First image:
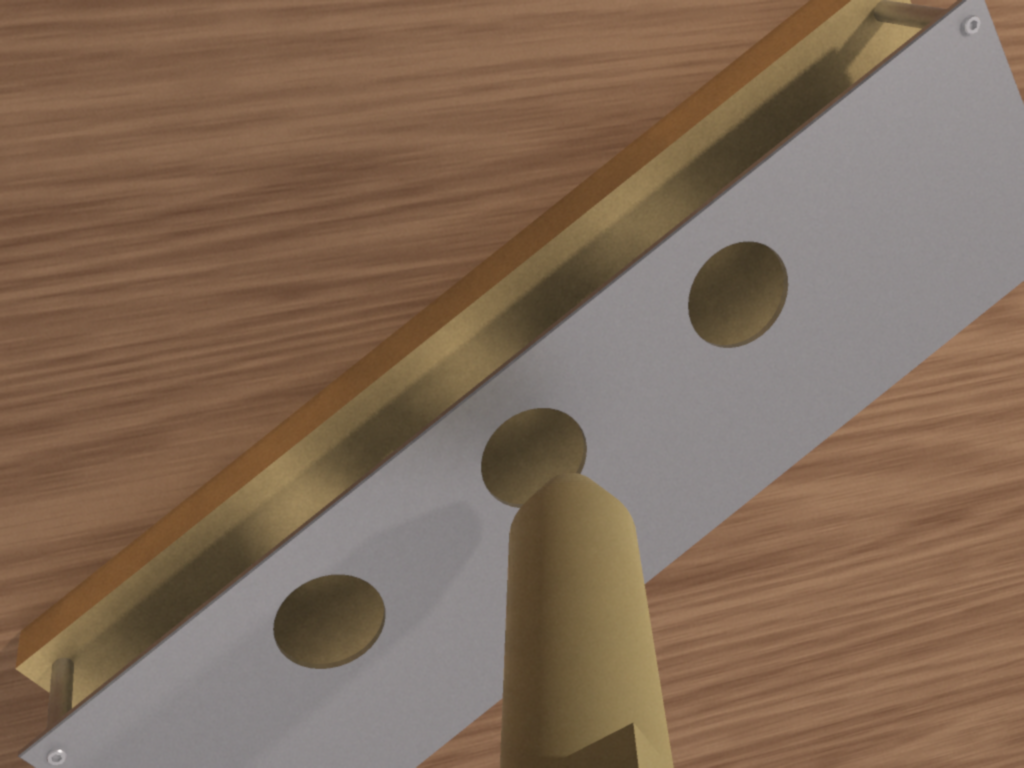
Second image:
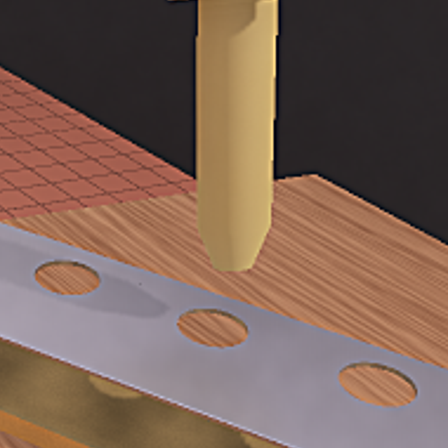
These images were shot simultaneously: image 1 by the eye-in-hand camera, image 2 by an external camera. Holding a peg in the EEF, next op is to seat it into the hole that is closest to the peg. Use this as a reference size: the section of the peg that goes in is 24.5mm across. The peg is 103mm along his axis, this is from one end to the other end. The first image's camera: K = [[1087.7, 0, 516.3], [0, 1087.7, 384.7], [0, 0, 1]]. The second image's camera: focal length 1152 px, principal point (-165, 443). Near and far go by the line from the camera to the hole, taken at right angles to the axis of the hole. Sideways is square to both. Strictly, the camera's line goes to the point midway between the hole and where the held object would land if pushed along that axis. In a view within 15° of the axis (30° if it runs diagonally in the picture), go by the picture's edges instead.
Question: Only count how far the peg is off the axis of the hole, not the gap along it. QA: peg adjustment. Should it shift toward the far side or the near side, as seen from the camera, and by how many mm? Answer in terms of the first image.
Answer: Far side, 3.0 mm

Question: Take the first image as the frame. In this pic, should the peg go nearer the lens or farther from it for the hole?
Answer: Farther

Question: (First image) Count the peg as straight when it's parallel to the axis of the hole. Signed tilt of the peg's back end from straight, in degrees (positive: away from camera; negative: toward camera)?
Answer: -10.7°

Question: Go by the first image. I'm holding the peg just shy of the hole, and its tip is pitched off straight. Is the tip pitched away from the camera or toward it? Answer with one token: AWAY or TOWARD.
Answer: AWAY

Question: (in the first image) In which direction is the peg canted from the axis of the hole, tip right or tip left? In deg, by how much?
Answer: right, 16.2°
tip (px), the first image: (570, 500)
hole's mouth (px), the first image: (534, 459)
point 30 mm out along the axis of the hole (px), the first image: (584, 526)
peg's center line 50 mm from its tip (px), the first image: (579, 656)
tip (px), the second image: (232, 266)
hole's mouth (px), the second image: (212, 327)
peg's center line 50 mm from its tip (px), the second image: (235, 121)
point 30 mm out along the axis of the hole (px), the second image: (230, 255)
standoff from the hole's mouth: 24.4 mm
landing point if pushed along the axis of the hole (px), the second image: (218, 324)
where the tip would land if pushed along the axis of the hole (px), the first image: (531, 447)

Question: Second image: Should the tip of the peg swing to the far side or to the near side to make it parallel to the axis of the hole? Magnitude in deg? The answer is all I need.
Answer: far side, 14.9°
